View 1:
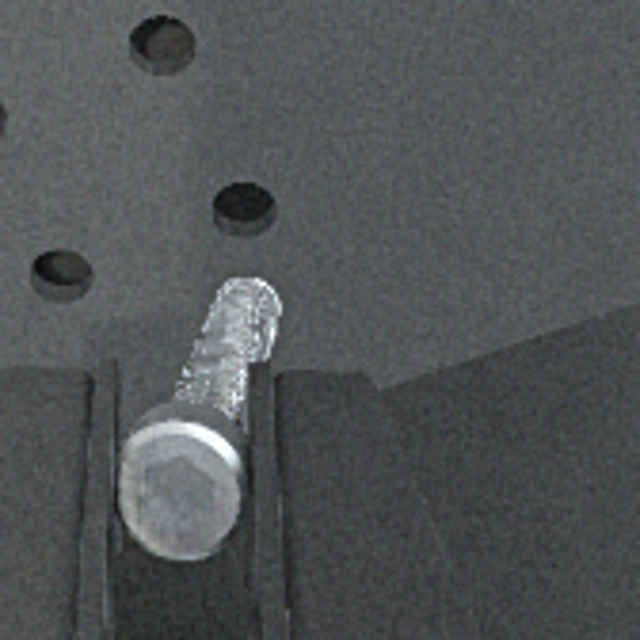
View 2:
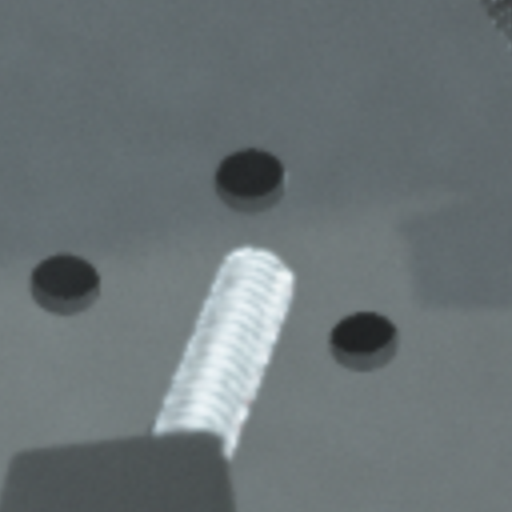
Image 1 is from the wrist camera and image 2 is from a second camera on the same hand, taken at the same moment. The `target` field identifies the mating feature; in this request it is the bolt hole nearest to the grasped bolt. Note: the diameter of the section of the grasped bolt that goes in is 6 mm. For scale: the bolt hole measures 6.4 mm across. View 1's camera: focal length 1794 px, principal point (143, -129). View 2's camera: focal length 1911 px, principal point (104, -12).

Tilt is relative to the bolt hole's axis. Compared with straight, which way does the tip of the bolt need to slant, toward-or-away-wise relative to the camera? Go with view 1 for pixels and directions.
Toward the camera

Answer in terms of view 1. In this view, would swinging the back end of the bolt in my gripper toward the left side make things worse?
Yes
